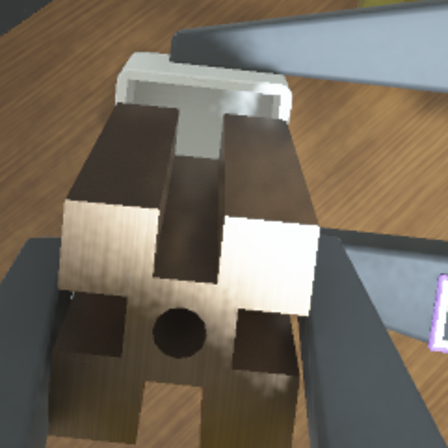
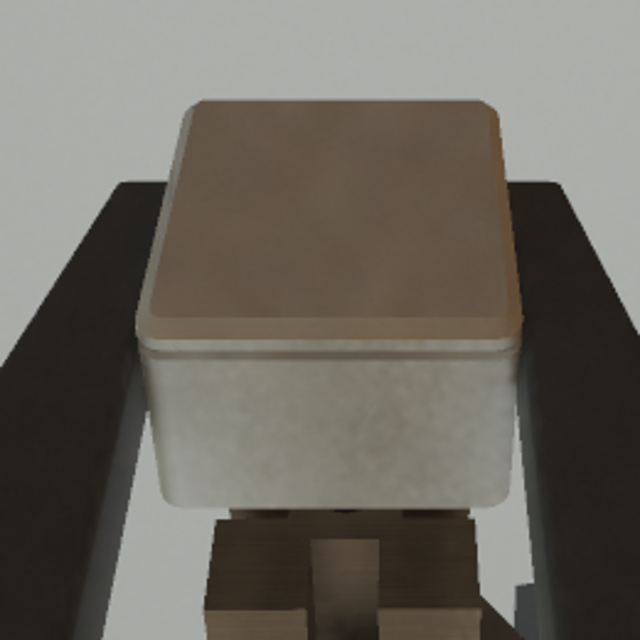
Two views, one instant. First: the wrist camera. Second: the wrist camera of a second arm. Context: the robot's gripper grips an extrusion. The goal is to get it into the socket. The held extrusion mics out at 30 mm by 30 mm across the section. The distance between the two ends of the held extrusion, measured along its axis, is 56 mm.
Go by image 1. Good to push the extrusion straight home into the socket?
Yes. It's lined up and straight, so guide it straight in.

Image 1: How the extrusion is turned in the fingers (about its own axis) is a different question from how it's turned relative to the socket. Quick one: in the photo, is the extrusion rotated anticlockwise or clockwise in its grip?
It's rotated clockwise in its grip.

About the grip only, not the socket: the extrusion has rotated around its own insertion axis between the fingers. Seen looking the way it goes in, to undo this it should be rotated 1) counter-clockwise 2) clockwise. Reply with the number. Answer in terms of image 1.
1
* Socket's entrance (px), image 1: (196, 161)
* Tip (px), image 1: (193, 192)
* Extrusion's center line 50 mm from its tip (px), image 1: (181, 311)
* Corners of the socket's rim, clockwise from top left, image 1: (127, 79), (281, 95), (264, 242), (113, 226)
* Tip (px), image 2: (346, 489)
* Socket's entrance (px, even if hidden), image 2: (340, 370)
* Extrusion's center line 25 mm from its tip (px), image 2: (351, 615)
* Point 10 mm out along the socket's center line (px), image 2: (342, 431)
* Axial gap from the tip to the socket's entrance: 20.2 mm
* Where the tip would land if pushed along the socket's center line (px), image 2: (342, 370)
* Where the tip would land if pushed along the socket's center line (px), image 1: (196, 163)
